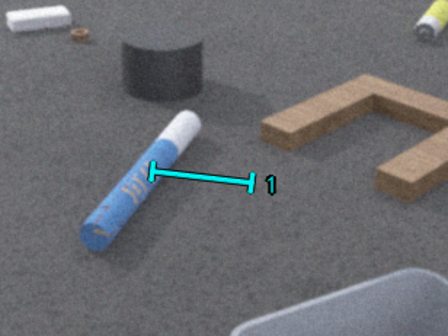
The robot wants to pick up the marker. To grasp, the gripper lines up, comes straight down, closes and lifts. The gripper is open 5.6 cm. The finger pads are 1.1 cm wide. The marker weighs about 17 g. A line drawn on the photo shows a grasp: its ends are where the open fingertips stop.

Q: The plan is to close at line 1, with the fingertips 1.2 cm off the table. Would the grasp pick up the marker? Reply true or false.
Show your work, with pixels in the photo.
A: Open fingertips: (152, 171) and (251, 182)
Way in: a finger hits the marker at (146, 160).
Answer: false
